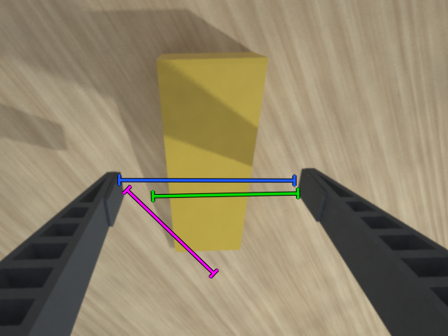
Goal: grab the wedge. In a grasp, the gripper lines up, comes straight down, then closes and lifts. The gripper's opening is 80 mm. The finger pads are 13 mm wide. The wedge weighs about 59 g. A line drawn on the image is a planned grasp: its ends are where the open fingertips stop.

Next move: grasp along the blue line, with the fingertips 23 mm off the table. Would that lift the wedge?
No
